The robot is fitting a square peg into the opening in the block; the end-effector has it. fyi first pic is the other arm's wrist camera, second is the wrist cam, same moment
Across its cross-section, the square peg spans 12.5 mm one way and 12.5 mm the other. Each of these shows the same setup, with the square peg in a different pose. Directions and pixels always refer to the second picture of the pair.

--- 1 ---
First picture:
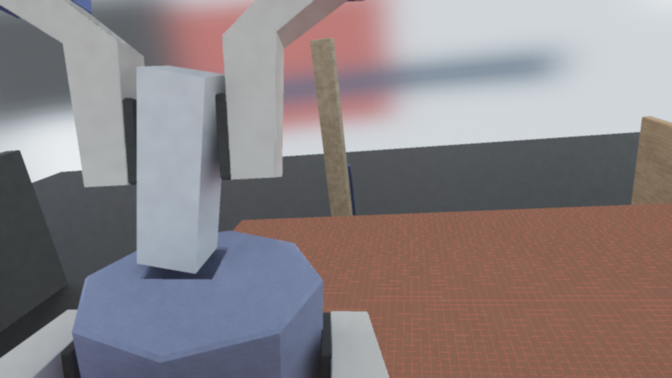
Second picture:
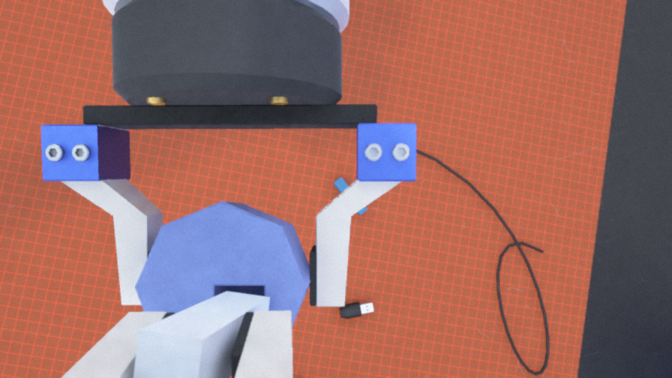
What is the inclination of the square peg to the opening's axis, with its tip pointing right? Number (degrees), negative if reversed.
7

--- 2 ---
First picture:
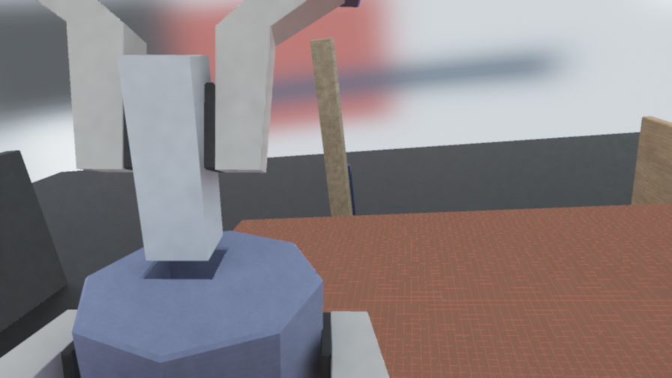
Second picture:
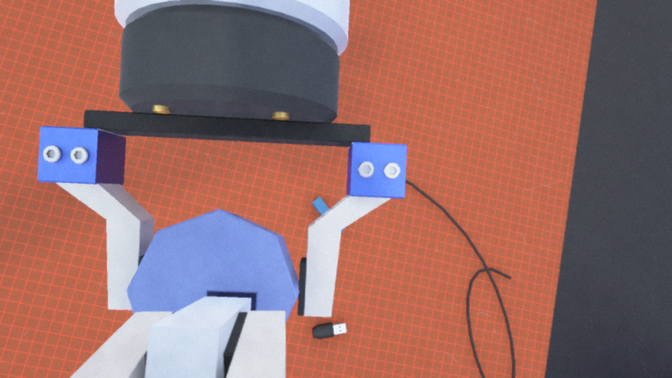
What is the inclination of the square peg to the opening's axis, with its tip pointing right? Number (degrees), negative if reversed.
0
